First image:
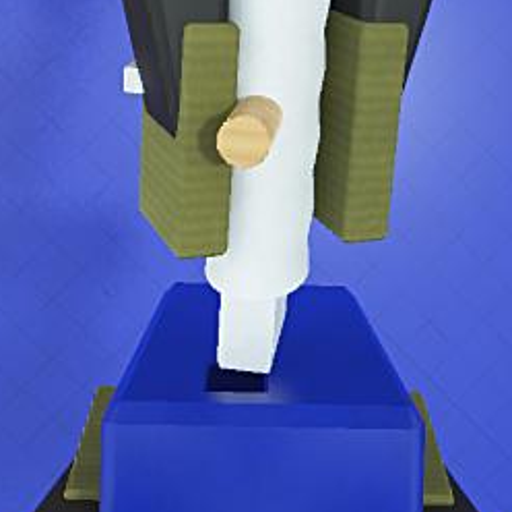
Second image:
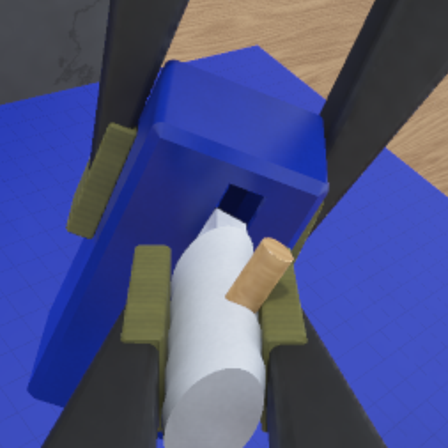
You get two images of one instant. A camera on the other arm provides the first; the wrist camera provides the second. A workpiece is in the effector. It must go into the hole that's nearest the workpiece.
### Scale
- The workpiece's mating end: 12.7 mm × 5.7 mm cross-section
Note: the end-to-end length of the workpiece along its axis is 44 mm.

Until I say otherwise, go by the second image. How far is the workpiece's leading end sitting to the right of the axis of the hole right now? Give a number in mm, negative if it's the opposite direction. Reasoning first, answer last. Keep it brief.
Tip at (211, 242), hole at (231, 219)
Gap along the axis ≈ 2.2 mm
Pushed straight in, it lands at (212, 233)
Its miss has a component of 18.2 px to the left
Scale that way ≈ 5.87 px/mm
Offset = 18.2 / 5.87 = 3.1 mm
Answer: -3.1
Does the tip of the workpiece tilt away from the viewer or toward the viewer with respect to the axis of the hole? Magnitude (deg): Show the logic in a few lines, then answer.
If it were straight, the workpiece would be seen about 43° from end-on
It's seen about 29° from end-on
Its rear end leans 43 - 29 = 14° toward the viewer, so its tip points away from the viewer
Answer: 14 deg away
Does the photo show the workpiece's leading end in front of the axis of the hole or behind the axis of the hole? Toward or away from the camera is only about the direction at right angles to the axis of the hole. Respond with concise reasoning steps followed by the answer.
The second image: tip at (211, 242), hole at (231, 219)
The first image: tip at (252, 346), hole at (235, 374)
Let g be the gap along the axis, d the offset away from the second image's camera, and s the offset to the right in the second image
s ≈ -3.1 mm
In the second image it looks 4.0 mm out along the axis: 0.67 g + 0.75 d + 0.01 s = 4.0
In the first image it looks 3.2 mm out along the axis: 0.97 g + 0.23 d - 0.08 s = 3.2
Solving: g = 2.2 mm, d = 3.4 mm
Answer: behind
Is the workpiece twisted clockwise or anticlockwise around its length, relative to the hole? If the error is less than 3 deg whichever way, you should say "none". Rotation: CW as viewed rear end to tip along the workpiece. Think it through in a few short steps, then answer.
Across its tip, its midline runs from (198, 235) to (224, 249)
Matched to the hole, that would run from (197, 236) to (225, 247)
So it's rolled about 8° clockwise
Answer: clockwise
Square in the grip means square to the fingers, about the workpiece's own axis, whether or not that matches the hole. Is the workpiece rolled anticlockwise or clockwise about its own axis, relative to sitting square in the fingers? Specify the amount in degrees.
30 deg clockwise
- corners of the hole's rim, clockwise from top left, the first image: (209, 359), (263, 361), (264, 391), (204, 390)
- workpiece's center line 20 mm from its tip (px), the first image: (263, 176)
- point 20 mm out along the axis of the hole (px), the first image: (240, 189)
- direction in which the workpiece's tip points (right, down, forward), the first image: [-0.07, 0.96, 0.28]
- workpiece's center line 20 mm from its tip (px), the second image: (212, 309)
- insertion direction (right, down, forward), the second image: [0.06, -0.49, 0.87]
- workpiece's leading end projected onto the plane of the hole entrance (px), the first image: (251, 365)
